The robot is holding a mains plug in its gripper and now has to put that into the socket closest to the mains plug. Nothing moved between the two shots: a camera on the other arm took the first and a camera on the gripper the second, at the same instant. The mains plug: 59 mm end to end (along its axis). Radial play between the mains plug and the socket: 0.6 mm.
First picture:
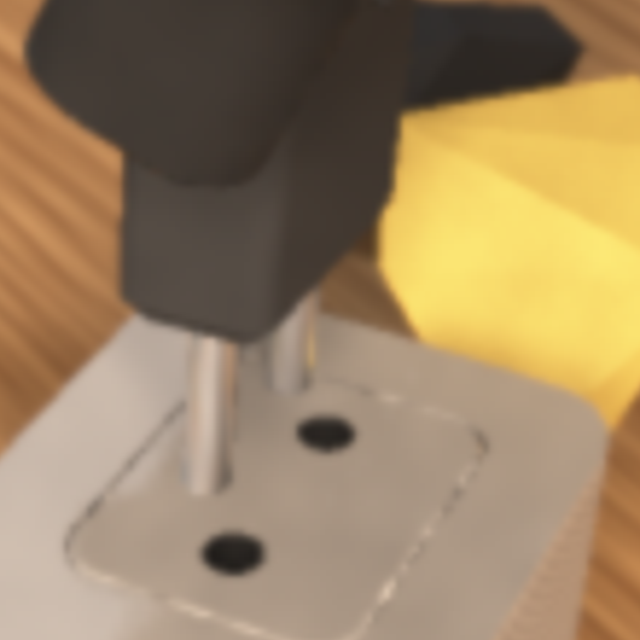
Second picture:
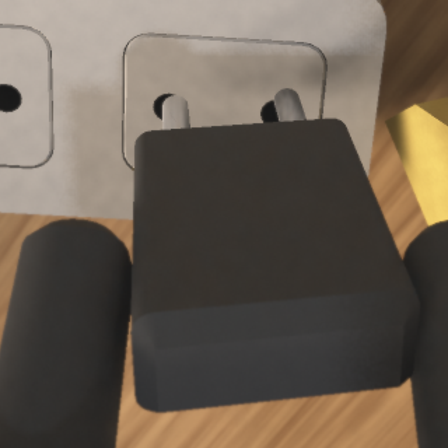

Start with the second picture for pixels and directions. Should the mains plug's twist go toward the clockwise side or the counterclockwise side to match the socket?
clockwise
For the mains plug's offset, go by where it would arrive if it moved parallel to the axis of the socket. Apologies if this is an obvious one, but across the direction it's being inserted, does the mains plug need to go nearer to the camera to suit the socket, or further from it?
further
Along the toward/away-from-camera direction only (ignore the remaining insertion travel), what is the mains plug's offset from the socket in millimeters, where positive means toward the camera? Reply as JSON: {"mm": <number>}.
{"mm": 4.2}
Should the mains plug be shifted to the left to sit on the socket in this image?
Yes
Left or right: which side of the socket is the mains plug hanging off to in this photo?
right
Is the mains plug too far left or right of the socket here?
right
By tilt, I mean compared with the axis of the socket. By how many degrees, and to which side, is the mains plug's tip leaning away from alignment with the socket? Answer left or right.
8 degrees, left
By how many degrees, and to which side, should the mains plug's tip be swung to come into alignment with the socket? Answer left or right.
8 degrees, right
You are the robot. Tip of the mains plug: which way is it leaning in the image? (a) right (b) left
b
